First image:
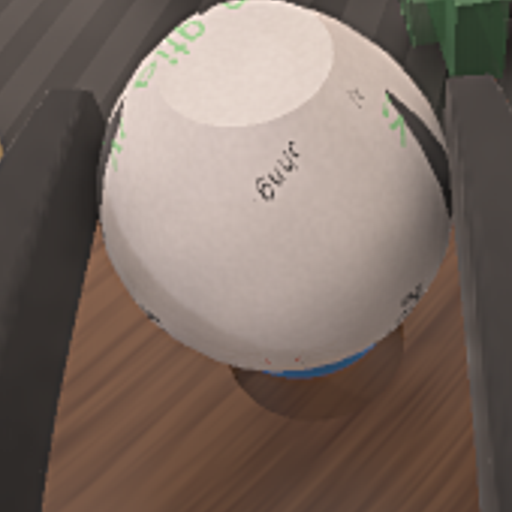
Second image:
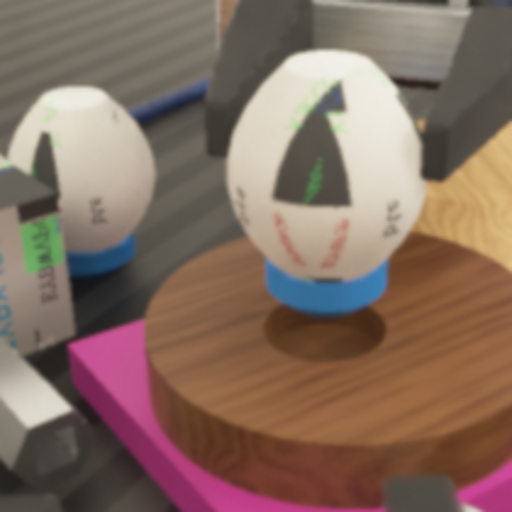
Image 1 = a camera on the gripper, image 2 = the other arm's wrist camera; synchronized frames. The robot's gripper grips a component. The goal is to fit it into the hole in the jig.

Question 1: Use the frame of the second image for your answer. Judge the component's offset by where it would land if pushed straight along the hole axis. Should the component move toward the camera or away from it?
away
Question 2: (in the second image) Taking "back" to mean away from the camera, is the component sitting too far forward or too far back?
too far forward
